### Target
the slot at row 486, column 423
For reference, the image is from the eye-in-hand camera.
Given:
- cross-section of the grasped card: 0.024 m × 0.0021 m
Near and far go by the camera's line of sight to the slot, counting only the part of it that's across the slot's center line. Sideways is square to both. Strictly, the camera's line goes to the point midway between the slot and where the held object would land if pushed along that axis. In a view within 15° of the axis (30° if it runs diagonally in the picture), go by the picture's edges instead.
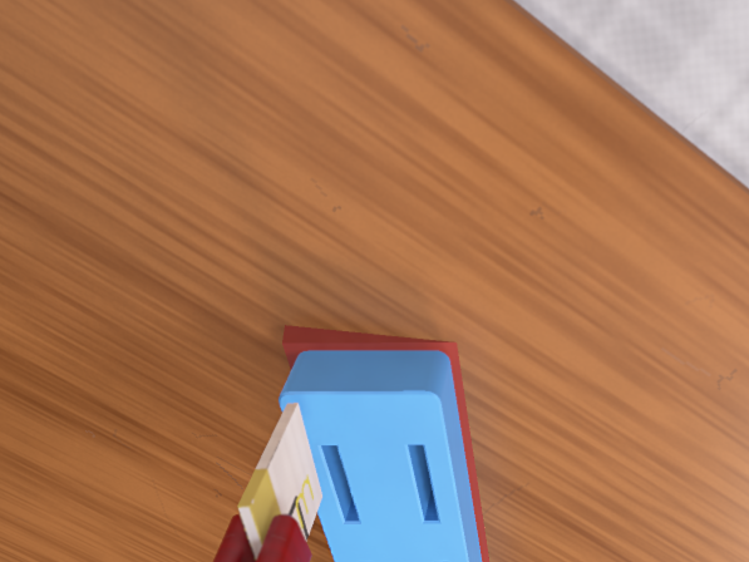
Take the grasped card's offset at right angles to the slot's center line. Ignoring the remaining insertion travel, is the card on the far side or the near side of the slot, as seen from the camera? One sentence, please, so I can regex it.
It is on the near side.
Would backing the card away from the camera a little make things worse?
No
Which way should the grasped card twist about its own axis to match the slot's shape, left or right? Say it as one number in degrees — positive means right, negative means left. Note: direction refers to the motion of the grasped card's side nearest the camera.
0
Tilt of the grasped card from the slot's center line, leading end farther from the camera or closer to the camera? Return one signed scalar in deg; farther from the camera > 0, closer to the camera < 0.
7
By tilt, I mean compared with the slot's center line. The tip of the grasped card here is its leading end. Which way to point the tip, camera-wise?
Toward the camera.
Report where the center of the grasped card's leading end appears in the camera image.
(305, 451)
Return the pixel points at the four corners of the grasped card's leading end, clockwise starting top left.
(287, 402), (298, 402), (322, 495), (313, 496)
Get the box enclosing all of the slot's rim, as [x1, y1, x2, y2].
[407, 446, 438, 522]
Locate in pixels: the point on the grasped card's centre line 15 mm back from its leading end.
(286, 497)
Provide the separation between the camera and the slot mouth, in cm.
19.6 cm
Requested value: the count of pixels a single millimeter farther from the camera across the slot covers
3.0
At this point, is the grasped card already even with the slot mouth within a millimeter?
no
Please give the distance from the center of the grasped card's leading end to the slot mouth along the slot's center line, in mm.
10.1
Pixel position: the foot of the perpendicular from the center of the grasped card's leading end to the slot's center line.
(416, 518)
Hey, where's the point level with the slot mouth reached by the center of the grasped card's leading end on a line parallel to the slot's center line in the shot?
(318, 419)
